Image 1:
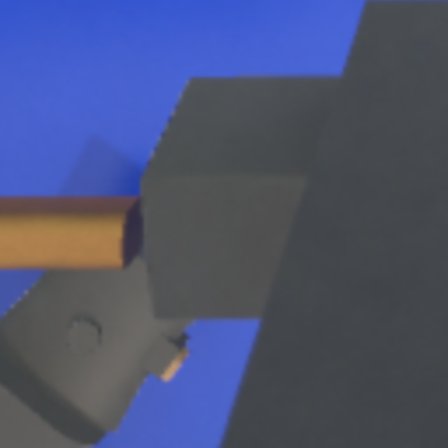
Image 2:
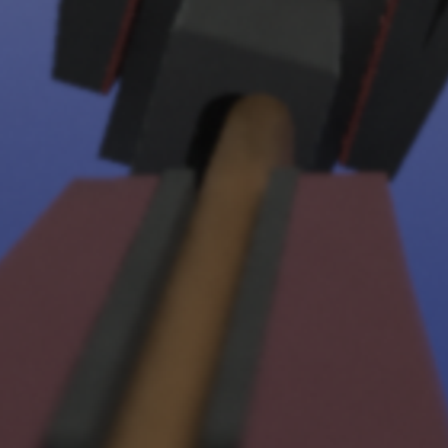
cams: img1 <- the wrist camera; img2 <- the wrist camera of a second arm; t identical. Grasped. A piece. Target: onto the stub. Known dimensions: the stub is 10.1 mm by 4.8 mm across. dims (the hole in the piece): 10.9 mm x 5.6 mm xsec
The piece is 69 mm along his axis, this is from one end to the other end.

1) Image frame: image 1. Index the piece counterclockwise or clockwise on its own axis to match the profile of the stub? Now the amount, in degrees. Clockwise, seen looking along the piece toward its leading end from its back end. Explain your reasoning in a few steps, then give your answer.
Across its leading end, its midline runs from (165,121) to (177,260)
Matched to the stub, that would run from (171,113) to (171,270)
So it's rolled about 18° counterclockwise
Final answer: clockwise, 18°

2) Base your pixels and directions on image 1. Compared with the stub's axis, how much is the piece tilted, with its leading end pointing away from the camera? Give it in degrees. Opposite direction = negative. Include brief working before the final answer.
If it were straight, the piece would be seen about 80° from end-on
It's seen about 76° from end-on
Its back end leans 80 - 76 = 4° closer to the camera, so its leading end points farther from the camera
Final answer: +4

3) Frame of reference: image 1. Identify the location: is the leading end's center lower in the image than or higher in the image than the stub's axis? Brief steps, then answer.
Leading end at (171,191), stub at (134,231)
Gap along the axis ≈ 3.0 mm
Pushed straight on, it lands at (136,191)
Its miss has a component of 40.0 px up in the image
Scale that way ≈ 12.23 px/mm
Offset = 40.0 / 12.23 = 3.3 mm
Final answer: higher
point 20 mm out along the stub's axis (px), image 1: (366,231)
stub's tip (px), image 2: (260,159)
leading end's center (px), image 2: (223,159)
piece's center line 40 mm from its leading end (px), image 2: (258,12)
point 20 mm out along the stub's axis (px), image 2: (281,87)
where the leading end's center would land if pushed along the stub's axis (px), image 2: (218,171)

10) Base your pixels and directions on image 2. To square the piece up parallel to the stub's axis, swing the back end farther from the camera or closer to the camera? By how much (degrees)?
farther, 3°

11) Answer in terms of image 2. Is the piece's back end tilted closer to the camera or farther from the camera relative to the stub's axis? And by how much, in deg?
closer, 3°

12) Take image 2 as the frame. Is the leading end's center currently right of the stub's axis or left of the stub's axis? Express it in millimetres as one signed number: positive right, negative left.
-2.7

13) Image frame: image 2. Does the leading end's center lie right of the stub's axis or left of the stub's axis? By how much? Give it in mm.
left, 2.7 mm

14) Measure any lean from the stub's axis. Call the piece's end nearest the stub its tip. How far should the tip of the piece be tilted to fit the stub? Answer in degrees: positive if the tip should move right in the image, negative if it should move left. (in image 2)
-2°
